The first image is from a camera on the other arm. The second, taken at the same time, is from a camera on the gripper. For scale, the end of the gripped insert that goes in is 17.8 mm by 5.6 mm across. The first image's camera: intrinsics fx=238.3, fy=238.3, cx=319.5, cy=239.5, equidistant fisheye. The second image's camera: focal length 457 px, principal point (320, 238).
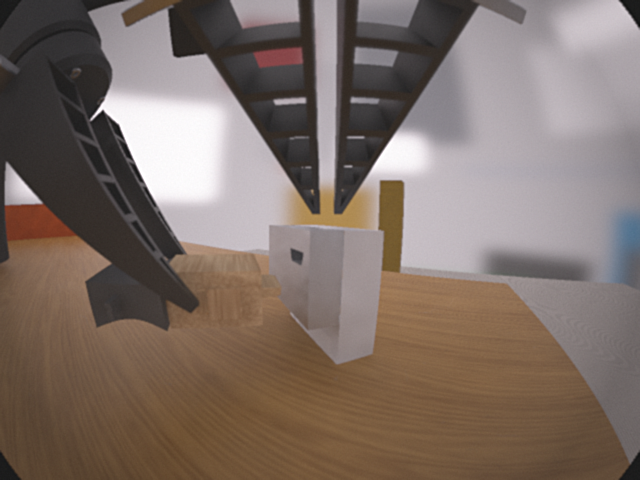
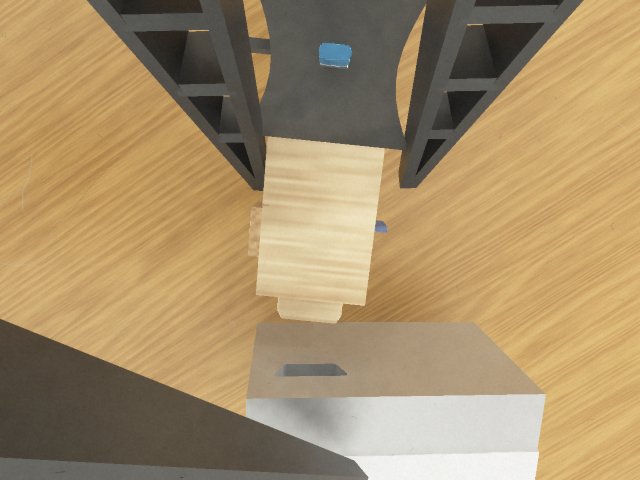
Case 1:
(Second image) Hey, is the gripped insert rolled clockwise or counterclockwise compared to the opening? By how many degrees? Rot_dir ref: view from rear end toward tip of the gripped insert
Clockwise, 5°
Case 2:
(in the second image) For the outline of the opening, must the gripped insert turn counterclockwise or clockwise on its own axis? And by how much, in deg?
Counterclockwise, 5°
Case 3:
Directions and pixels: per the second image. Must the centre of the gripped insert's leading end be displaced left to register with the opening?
No
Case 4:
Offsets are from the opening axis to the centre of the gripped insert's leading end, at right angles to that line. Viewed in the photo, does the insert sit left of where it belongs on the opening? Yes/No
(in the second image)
Yes
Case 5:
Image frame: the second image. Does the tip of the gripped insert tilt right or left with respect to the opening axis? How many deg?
Left, 4°
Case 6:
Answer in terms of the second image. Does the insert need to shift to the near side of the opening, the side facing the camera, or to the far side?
near
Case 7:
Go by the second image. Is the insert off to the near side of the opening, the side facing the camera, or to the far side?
far
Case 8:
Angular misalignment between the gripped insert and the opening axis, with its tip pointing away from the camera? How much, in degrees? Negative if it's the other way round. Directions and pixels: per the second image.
-1
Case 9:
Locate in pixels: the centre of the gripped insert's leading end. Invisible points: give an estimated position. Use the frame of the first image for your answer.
(278, 285)
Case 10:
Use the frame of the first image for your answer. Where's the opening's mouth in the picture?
(296, 256)
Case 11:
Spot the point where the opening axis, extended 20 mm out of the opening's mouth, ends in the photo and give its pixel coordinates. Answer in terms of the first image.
(253, 257)
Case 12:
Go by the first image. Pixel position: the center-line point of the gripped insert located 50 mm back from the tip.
(170, 288)
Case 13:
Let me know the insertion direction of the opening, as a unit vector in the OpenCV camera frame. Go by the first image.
[0.90, -0.01, 0.43]
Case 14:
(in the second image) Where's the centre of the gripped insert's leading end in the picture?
(308, 317)
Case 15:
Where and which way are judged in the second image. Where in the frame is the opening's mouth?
(310, 369)
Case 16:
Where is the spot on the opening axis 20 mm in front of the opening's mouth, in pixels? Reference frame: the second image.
(312, 296)
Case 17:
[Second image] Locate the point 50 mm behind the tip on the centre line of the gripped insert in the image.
(326, 137)
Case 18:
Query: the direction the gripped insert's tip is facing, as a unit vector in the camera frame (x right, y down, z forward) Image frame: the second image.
[-0.10, 0.97, 0.21]
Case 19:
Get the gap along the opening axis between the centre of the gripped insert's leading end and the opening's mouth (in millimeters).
8.8 mm
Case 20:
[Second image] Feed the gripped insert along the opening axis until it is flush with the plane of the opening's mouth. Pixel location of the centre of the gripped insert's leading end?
(307, 346)
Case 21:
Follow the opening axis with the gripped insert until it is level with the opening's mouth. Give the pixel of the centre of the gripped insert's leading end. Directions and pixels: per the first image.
(295, 284)
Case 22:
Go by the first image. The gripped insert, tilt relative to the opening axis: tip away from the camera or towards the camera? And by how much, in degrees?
Towards, 4°
